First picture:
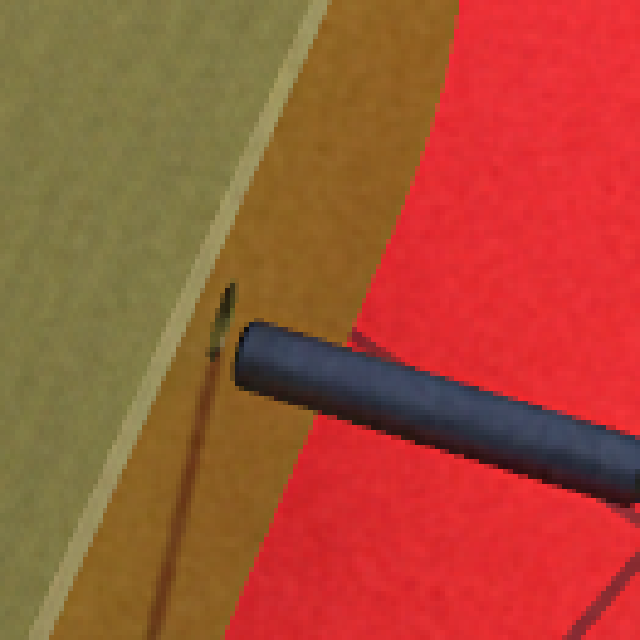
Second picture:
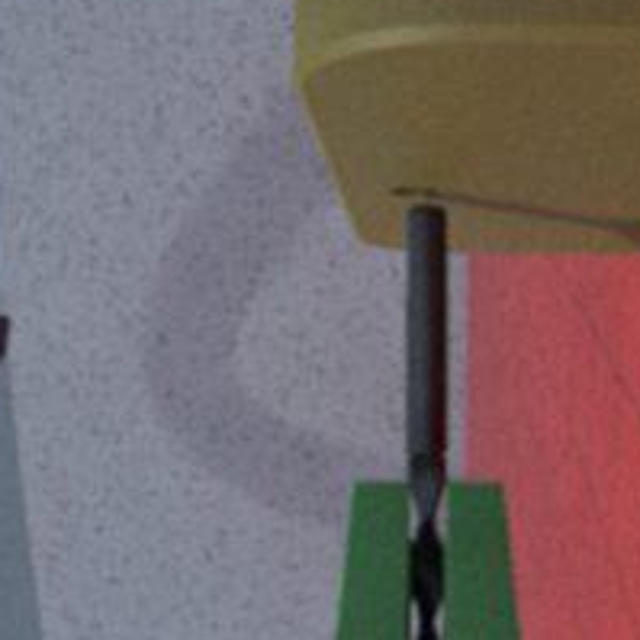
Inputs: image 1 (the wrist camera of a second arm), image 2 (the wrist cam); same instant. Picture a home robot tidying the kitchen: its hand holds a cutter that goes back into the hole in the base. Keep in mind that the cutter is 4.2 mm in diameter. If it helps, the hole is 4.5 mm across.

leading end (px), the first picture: (240, 351)
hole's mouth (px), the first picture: (223, 320)
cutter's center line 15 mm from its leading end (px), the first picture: (483, 426)
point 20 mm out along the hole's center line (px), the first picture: (547, 419)
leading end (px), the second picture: (426, 207)
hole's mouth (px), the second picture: (414, 192)
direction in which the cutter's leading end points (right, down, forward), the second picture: [0.00, -1.00, -0.04]
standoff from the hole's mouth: 1.4 mm
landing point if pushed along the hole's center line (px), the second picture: (427, 194)
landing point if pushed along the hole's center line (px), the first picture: (218, 345)
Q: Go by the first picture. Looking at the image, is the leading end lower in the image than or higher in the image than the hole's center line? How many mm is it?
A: lower, 1.4 mm
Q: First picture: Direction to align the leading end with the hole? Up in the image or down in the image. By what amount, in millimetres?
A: up, 1.4 mm
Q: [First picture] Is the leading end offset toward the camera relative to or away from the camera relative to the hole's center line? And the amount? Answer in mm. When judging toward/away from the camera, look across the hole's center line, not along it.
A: away, 0.6 mm
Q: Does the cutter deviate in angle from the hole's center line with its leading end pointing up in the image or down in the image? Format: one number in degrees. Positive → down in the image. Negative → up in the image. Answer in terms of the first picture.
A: 0
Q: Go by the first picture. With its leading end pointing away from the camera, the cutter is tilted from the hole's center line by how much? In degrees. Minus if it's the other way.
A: 0
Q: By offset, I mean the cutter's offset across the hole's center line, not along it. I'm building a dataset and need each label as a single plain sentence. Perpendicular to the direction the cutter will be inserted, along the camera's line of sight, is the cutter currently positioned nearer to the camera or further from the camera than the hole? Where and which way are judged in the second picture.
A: It is positioned further from the camera.
